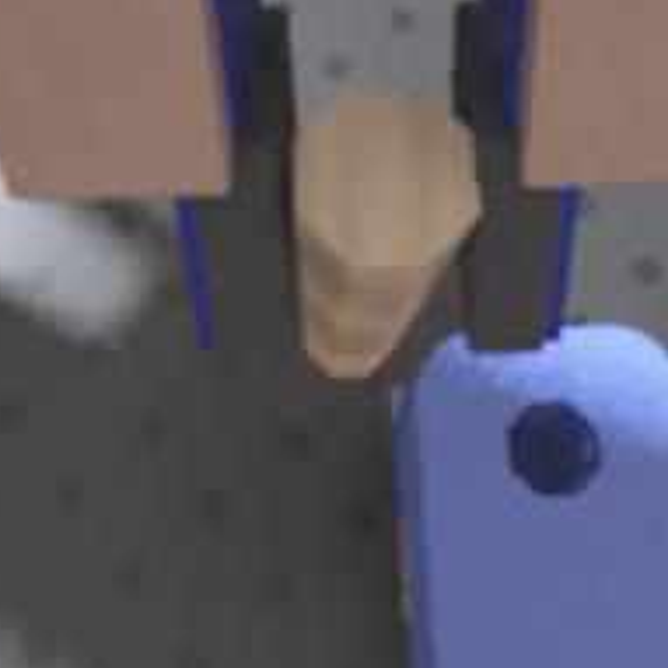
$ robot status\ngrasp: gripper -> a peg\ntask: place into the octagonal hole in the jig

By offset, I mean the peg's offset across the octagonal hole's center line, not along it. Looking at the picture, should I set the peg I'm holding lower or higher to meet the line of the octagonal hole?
lower
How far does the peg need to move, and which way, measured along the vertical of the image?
17.4 mm toward the bottom
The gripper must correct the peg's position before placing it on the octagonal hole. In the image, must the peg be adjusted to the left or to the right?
To the right
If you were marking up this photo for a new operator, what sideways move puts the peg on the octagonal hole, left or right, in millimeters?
Right, 36.4 mm
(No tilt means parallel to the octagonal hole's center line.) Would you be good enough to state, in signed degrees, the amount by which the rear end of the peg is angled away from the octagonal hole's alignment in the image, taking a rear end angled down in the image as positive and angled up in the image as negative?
+8°
